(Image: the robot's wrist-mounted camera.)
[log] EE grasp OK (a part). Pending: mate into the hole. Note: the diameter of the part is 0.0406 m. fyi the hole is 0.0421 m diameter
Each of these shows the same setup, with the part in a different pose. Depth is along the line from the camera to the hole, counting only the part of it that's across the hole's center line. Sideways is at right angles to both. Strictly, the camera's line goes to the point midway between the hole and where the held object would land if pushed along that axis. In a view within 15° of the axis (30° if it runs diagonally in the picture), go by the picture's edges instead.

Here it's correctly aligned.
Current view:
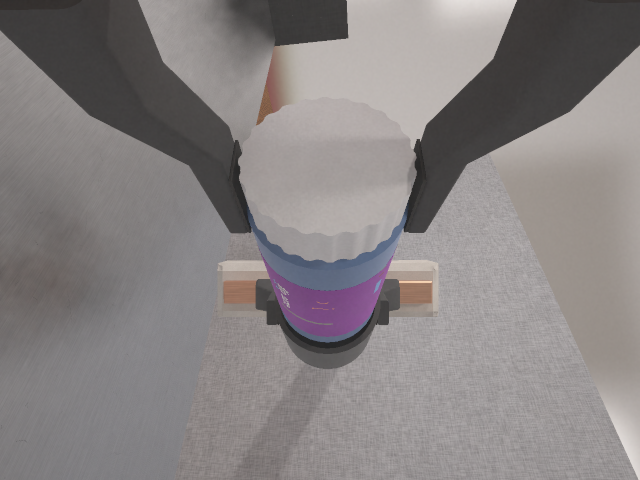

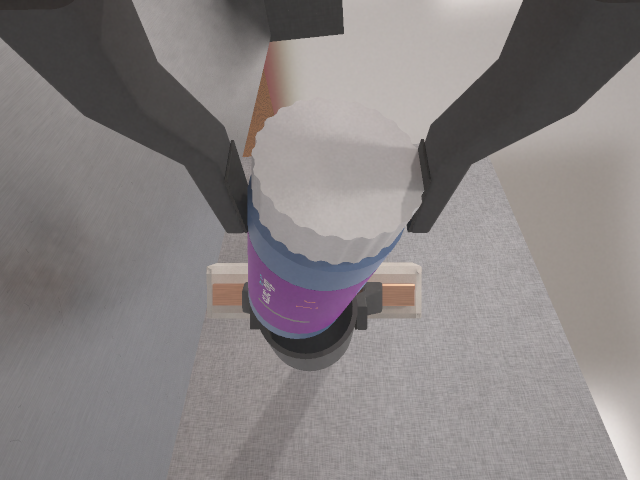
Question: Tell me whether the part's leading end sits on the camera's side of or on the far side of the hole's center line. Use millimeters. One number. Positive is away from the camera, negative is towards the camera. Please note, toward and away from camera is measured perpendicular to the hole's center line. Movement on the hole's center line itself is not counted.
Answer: 2.8
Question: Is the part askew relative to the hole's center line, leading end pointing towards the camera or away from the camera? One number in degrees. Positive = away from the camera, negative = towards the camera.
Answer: 2
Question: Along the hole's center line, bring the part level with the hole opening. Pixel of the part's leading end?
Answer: (299, 302)

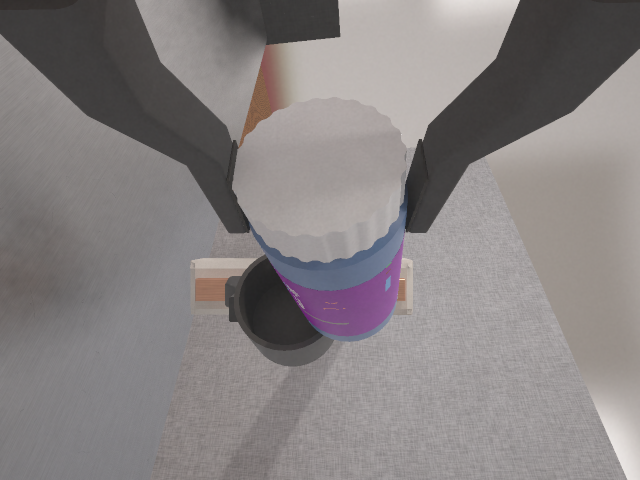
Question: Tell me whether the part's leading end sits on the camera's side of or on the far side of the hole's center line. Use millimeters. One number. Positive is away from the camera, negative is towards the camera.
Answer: -2.7
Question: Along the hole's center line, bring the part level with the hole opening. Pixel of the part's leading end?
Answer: (348, 297)

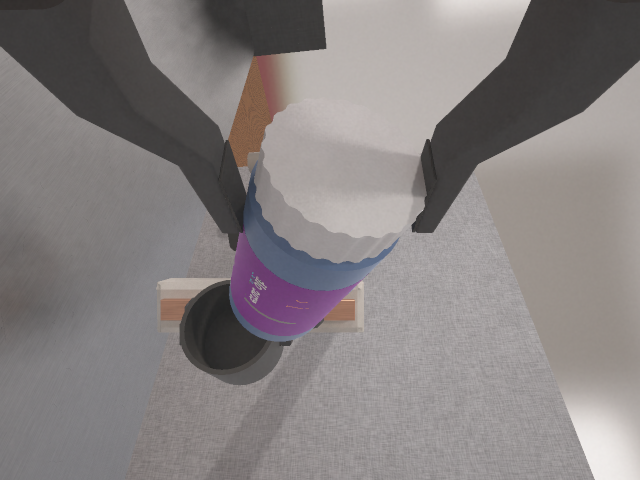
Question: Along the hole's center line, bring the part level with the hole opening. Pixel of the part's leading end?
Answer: (285, 314)

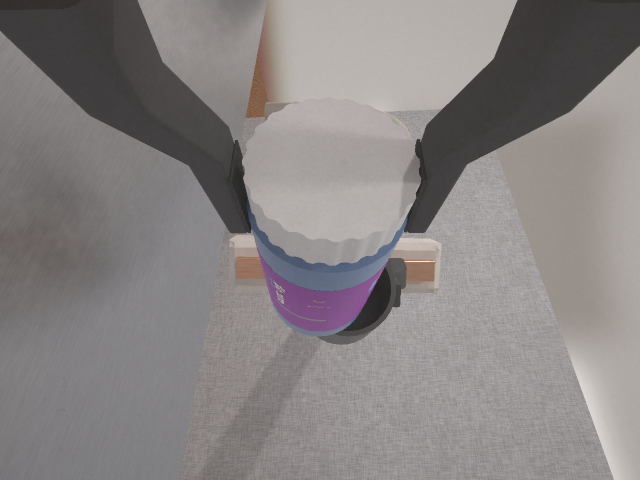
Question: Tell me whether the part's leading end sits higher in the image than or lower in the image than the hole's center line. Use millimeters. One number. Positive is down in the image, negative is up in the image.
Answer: 5.3
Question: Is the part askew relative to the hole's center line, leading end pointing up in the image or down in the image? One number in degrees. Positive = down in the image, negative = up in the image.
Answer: 5
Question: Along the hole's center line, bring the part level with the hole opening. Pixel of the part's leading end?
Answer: (317, 296)

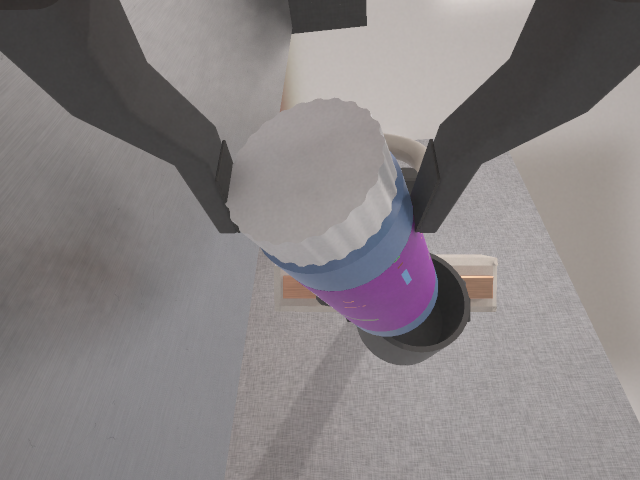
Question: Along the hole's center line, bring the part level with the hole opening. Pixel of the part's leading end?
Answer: (385, 294)

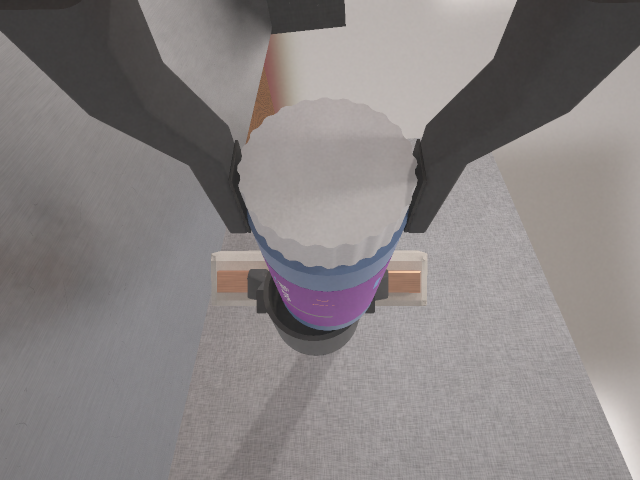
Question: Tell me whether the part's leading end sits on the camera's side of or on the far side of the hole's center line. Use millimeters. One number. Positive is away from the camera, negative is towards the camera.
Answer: -0.9
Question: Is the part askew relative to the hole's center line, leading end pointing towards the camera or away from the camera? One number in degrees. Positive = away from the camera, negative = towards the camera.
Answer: 3
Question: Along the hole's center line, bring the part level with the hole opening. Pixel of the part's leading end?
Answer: (327, 290)

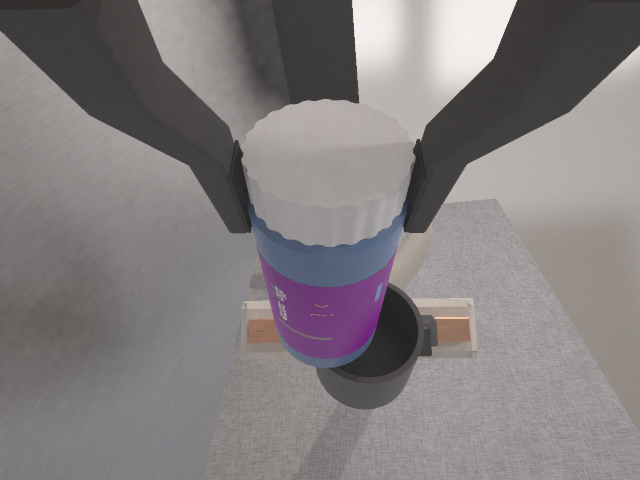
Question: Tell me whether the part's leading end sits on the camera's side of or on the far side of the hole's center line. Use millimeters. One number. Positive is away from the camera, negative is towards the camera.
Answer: 0.7
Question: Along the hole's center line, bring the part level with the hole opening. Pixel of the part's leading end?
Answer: (325, 322)
